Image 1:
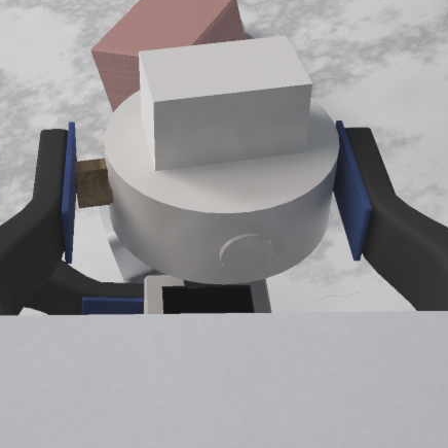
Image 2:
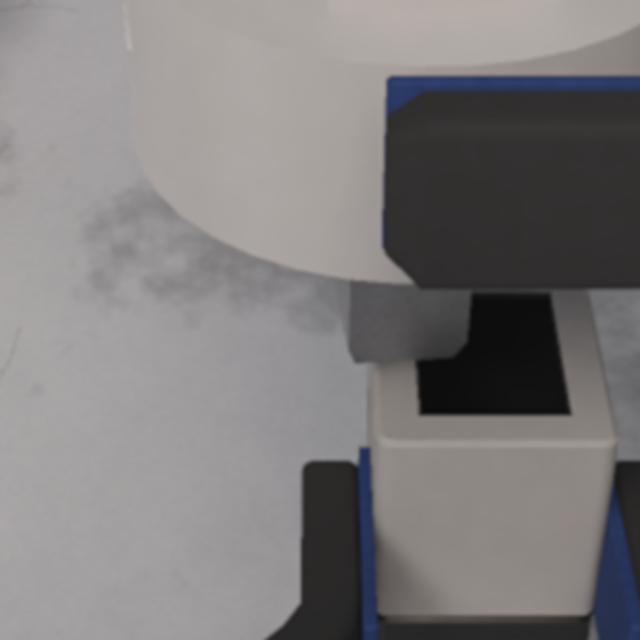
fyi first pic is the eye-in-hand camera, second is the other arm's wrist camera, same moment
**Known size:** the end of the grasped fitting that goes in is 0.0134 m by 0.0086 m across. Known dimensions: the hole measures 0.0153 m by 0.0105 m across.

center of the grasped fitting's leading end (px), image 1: [215, 270]
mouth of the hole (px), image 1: [208, 308]
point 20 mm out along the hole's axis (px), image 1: [215, 223]
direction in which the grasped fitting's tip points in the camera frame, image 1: [0.03, 0.77, 0.64]
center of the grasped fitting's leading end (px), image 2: [391, 314]
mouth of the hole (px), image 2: [487, 351]
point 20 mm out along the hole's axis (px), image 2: [507, 107]
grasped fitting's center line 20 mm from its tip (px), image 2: [403, 71]
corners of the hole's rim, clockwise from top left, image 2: [414, 294], [547, 294], [567, 413], [422, 413]
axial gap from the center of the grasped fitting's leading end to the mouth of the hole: 0.21 cm
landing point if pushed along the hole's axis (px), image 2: [390, 337]
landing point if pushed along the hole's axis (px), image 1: [215, 278]
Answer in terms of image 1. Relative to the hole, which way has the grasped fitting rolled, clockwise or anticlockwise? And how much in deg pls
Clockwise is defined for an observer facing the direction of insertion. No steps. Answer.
anticlockwise, 8 degrees
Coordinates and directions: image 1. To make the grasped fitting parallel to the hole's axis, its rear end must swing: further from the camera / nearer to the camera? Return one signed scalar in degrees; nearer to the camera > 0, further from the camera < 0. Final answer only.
-1
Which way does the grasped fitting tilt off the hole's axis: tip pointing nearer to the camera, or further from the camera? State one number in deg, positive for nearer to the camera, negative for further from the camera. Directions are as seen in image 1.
-1
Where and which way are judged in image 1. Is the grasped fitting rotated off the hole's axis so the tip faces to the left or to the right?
right
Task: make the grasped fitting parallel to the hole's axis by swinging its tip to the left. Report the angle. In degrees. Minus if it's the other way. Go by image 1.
2
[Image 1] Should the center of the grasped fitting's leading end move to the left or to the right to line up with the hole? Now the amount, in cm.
left, 0.07 cm
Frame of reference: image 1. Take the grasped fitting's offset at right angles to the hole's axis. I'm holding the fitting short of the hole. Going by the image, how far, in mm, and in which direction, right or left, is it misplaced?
0.7 mm, right
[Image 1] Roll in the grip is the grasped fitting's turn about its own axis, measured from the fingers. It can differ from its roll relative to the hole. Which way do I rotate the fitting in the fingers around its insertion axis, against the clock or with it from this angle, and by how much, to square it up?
With the clock, 8°
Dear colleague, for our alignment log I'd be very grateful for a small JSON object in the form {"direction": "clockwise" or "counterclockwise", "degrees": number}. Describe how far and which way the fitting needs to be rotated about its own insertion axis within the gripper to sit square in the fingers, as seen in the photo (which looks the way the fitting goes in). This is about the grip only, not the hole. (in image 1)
{"direction": "clockwise", "degrees": 8}
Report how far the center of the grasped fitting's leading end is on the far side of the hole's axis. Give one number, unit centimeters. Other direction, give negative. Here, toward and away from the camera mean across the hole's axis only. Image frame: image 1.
0.75
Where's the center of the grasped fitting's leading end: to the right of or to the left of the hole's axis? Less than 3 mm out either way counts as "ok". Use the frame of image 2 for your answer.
left
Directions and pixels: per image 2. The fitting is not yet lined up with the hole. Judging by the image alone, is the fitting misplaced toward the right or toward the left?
Toward the left
